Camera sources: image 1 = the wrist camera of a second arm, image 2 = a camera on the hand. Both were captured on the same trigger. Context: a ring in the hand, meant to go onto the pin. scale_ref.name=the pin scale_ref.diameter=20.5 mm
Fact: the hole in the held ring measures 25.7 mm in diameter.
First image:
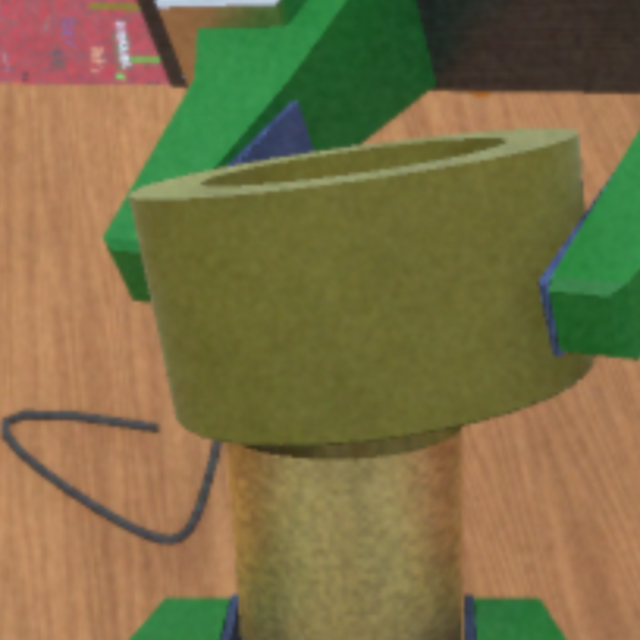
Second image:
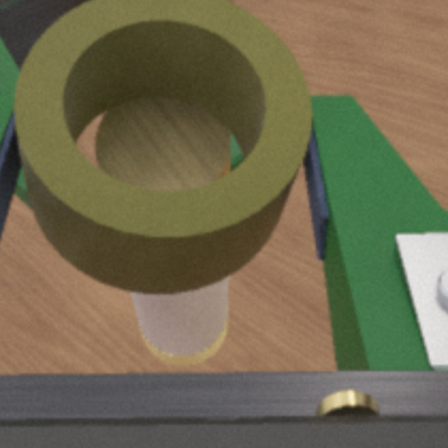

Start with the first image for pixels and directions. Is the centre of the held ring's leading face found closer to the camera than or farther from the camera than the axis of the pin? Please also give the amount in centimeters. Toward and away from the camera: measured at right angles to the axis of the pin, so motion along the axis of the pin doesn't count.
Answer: 0.49 cm farther
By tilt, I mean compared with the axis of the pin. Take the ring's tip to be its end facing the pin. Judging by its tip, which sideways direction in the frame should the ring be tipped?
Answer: Left
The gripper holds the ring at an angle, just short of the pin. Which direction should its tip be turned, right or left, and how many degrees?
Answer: Left, 6.7 degrees
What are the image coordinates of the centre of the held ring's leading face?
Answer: [385, 382]
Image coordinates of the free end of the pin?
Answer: [344, 423]
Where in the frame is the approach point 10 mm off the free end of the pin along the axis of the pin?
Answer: [340, 306]
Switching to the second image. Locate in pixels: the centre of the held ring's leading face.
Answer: [158, 171]
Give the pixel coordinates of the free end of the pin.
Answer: [162, 141]
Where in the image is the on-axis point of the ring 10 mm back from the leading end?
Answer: [162, 136]
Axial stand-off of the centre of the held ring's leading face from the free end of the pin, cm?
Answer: 0.23 cm
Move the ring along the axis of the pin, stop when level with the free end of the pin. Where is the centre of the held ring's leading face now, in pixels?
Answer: [159, 178]
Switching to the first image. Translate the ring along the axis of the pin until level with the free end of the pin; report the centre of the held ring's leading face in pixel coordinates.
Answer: [385, 407]
